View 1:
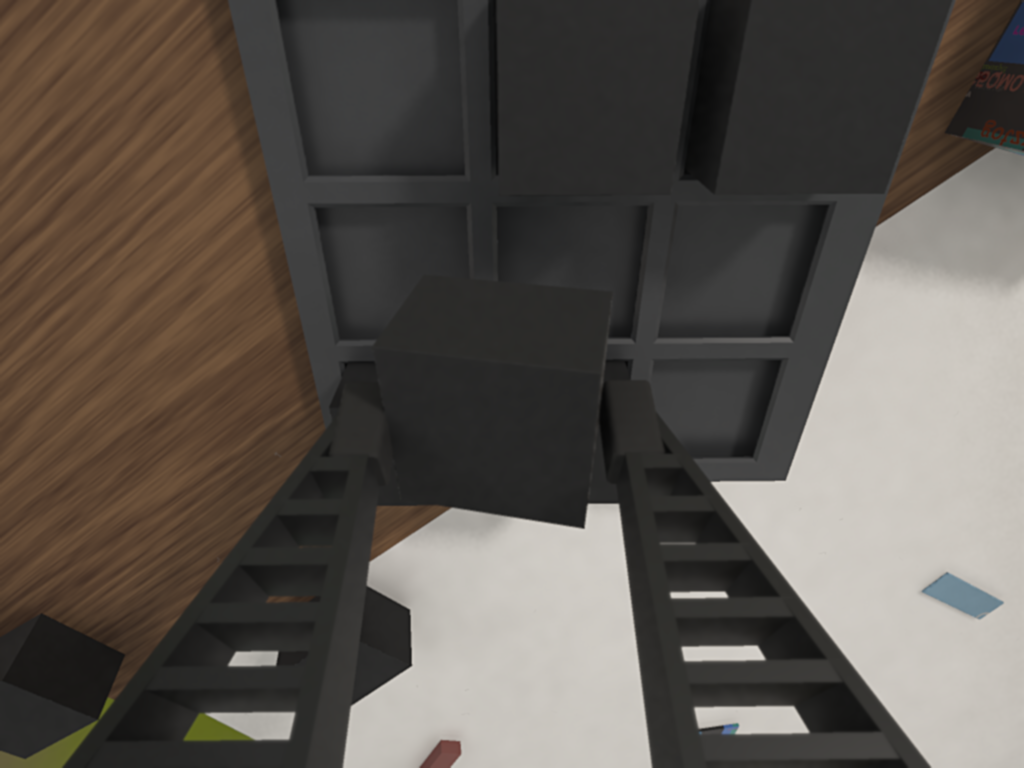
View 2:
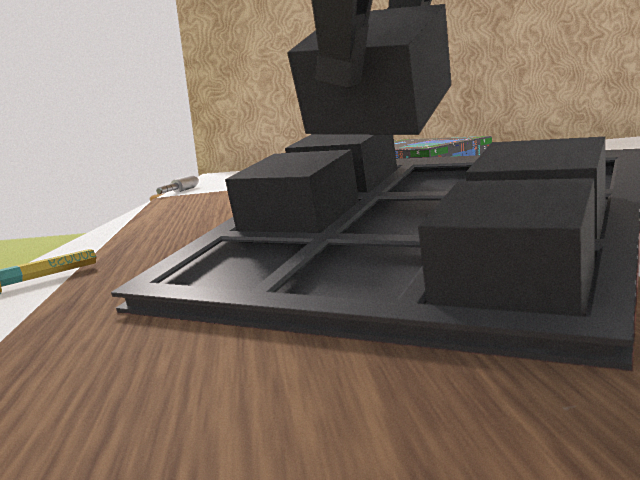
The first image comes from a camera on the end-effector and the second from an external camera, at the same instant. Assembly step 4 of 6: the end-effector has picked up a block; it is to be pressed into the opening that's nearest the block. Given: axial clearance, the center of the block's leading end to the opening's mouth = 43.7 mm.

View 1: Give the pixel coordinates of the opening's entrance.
[568, 278]

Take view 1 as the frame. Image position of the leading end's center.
[516, 361]

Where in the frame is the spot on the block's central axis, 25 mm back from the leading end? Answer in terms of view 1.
[490, 435]

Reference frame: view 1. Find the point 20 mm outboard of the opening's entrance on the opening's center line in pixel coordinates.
[576, 309]

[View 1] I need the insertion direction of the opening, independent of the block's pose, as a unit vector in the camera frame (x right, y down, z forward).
[-0.01, -0.55, 0.84]

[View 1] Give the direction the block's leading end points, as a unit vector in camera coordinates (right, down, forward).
[0.21, -0.59, 0.78]

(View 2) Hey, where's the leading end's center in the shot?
[380, 109]

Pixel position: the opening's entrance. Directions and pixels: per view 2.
[407, 213]

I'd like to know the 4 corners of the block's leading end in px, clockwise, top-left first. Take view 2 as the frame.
[349, 88], [451, 85], [418, 135], [305, 134]

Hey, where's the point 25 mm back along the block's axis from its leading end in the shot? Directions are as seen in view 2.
[369, 35]

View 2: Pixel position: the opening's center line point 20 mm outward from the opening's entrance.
[401, 163]

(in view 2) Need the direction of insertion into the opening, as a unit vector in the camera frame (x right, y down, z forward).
[0.16, 0.92, 0.35]

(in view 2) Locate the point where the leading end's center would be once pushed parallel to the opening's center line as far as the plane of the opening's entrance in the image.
[395, 228]

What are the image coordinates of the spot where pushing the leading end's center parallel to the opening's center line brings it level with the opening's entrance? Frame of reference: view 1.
[513, 282]

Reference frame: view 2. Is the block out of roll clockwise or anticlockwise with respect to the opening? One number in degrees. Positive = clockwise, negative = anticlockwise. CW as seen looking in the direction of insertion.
0

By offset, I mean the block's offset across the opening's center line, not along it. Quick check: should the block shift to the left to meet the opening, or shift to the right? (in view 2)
It should shift to the right.

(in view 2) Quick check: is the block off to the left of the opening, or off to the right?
It's off to the left.

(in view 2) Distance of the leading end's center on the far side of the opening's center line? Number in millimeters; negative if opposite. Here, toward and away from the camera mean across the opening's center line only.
-15.2

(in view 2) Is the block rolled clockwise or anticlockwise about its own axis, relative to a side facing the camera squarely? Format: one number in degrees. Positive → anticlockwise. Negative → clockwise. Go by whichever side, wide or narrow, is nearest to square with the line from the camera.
-23

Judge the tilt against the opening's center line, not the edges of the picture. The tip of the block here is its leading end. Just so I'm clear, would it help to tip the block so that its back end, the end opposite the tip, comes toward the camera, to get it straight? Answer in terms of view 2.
No

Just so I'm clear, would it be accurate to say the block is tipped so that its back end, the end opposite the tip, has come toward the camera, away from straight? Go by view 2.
Yes
